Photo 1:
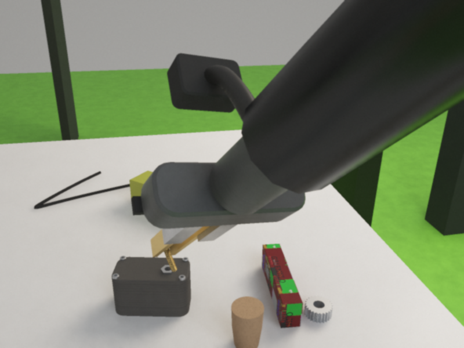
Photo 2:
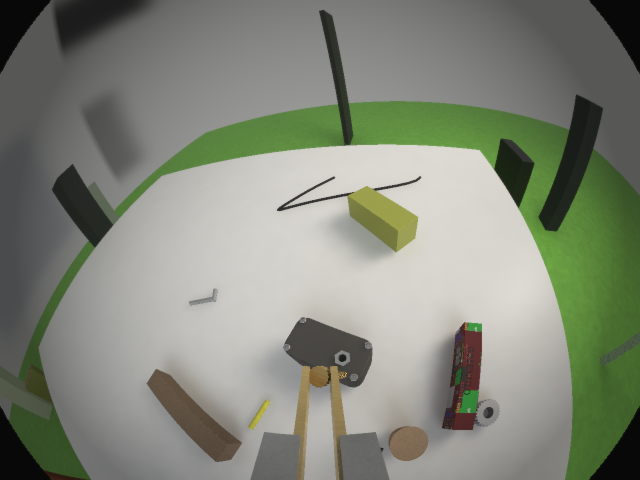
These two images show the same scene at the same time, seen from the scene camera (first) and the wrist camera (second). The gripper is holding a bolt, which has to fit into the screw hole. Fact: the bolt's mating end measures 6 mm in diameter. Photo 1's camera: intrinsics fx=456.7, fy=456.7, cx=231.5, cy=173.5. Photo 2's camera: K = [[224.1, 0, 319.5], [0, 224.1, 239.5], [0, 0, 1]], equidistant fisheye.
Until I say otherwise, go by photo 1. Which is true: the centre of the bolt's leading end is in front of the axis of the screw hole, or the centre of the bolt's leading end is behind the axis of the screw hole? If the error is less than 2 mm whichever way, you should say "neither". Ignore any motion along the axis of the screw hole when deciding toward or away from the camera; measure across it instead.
in front

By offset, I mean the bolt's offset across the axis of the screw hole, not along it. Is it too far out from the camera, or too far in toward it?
Too far in toward the camera, 15.8 mm.

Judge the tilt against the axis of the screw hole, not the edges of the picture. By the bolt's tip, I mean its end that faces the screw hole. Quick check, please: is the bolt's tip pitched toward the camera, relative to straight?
No

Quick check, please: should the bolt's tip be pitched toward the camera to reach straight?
Yes

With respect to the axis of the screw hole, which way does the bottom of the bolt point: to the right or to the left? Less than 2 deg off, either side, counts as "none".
right

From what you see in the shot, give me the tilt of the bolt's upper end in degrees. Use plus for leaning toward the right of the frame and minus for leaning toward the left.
-12°
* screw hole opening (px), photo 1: (167, 268)
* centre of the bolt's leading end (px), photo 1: (174, 269)
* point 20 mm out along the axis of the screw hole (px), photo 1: (167, 252)
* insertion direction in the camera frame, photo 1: [-0.01, 0.91, 0.42]
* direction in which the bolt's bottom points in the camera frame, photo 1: [0.16, 0.74, 0.65]
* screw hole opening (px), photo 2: (342, 358)
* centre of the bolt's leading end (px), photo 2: (343, 374)
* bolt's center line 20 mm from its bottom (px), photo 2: (333, 375)
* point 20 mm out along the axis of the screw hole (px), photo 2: (339, 352)
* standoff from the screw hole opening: 10.0 mm
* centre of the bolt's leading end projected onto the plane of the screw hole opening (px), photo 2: (344, 376)
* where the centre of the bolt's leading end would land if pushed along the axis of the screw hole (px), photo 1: (174, 277)
